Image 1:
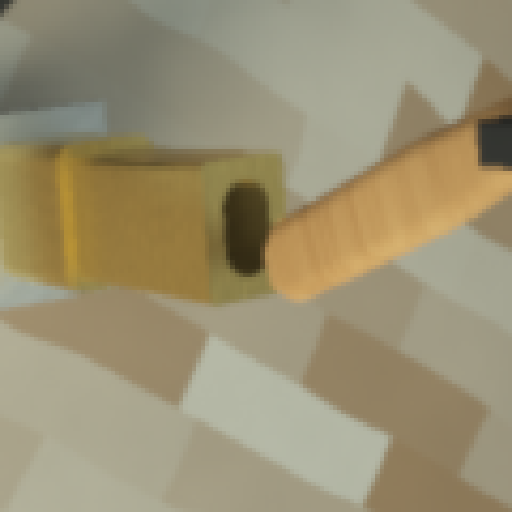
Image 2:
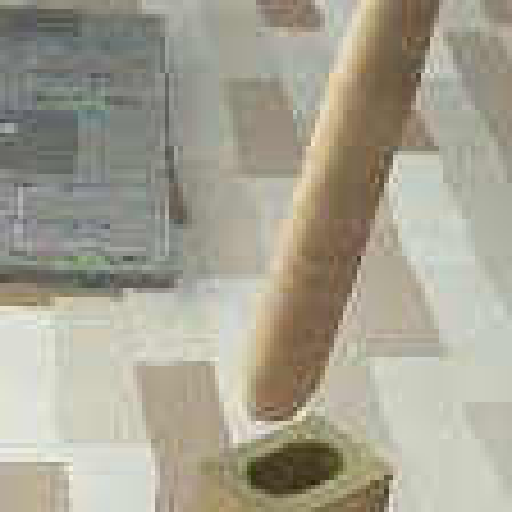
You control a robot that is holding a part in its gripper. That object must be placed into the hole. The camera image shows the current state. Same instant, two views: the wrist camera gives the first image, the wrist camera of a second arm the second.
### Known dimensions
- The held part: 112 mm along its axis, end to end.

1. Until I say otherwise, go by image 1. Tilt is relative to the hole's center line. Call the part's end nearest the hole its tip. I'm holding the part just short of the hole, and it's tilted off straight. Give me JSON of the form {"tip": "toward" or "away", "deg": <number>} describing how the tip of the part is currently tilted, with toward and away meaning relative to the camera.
{"tip": "away", "deg": 9.0}
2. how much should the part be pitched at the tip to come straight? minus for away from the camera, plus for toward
+9.0°
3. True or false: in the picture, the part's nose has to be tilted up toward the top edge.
True
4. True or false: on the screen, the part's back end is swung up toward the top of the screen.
True
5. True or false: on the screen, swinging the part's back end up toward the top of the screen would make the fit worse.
True
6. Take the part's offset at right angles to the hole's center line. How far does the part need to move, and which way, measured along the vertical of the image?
4 mm toward the top
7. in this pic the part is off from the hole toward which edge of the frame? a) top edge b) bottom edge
b
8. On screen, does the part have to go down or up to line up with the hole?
Up
